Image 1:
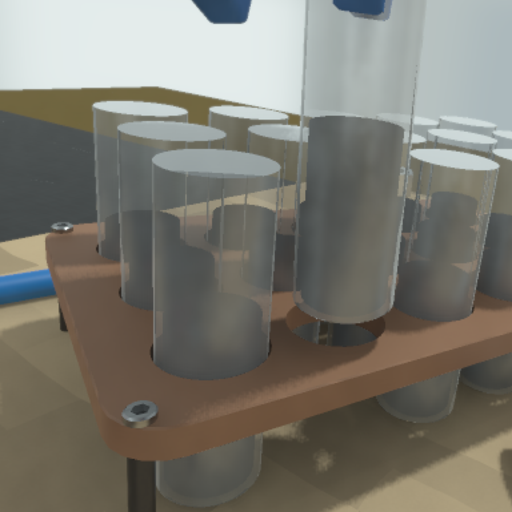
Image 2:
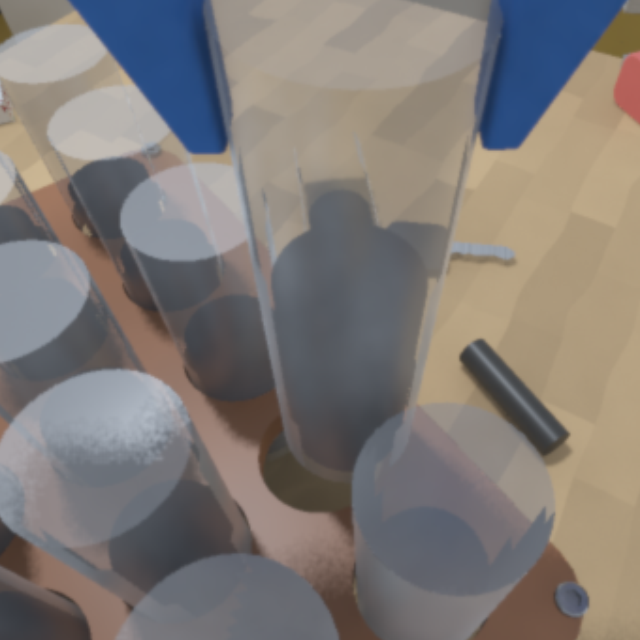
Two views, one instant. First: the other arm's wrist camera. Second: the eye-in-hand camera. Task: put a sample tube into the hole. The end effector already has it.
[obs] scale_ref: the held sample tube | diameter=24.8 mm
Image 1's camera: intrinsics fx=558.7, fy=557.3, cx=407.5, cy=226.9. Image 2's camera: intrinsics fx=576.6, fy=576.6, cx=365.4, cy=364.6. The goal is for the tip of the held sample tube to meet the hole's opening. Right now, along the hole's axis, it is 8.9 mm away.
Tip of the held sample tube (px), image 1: [343, 300]
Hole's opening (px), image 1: [336, 320]
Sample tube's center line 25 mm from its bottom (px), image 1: [350, 206]
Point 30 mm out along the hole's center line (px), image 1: [347, 212]
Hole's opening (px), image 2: [320, 452]
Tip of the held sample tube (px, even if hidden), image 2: [347, 424]
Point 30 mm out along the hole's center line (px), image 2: [309, 374]
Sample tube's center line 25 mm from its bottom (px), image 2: [348, 355]
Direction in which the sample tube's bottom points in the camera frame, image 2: [-0.03, 0.54, 0.84]
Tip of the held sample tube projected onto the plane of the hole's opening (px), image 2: [348, 444]
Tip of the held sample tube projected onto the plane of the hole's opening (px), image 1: [340, 332]
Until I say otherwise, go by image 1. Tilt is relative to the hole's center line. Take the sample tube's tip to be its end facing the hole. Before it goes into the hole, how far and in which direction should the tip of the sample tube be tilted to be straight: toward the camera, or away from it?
2° toward the camera
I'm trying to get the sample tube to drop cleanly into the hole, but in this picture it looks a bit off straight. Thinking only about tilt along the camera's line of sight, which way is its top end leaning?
Toward the camera
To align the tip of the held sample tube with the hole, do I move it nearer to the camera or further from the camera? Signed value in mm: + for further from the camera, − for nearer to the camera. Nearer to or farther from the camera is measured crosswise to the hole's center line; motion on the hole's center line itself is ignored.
6.0
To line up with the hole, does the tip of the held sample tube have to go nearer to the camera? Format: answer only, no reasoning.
No
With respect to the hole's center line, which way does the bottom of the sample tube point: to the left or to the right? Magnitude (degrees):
2 deg right
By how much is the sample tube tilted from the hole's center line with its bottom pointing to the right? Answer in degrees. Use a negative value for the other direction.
2
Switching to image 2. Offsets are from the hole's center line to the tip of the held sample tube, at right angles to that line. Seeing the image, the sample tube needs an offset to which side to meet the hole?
The left
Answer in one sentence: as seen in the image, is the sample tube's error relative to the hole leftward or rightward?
Its error is rightward.
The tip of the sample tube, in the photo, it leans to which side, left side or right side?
left
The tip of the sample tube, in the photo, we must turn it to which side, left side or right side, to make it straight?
right
